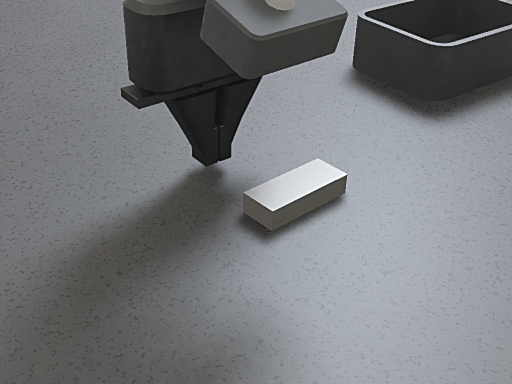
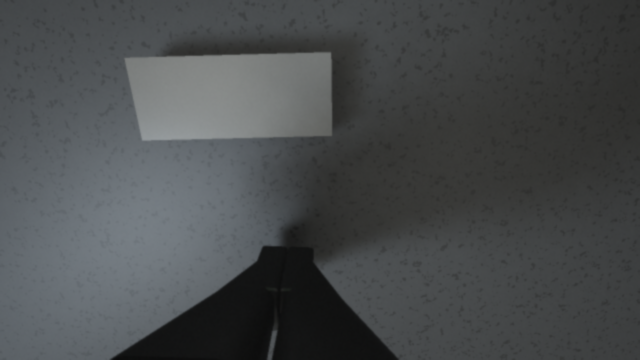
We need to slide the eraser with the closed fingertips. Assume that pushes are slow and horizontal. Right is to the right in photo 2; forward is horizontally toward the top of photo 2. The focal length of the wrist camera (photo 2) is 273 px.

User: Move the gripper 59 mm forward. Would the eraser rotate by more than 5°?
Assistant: Yes.

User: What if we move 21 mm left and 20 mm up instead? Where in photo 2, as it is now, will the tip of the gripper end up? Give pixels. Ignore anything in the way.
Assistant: (216, 301)

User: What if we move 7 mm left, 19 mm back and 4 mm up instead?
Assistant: (270, 310)

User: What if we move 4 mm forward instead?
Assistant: (287, 254)
